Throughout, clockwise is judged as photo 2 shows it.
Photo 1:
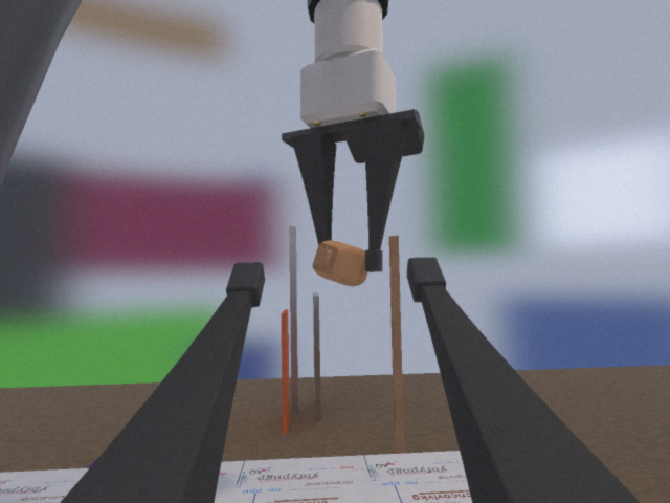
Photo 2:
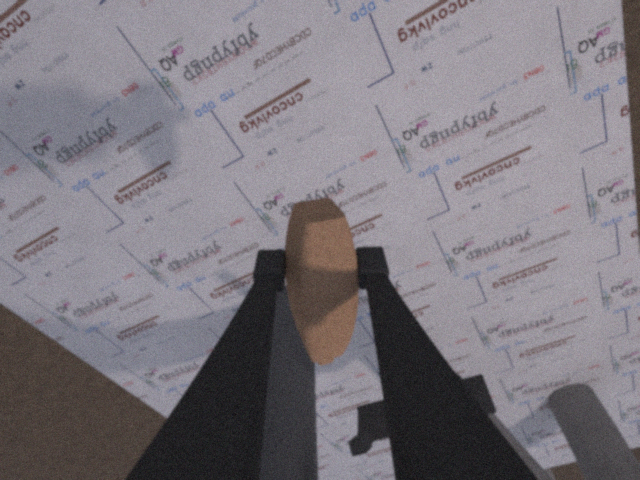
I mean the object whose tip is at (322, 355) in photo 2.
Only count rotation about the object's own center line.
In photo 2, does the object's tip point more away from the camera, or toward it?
away
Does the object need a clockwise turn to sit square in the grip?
yes
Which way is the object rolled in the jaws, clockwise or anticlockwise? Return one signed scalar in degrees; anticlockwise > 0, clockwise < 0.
18
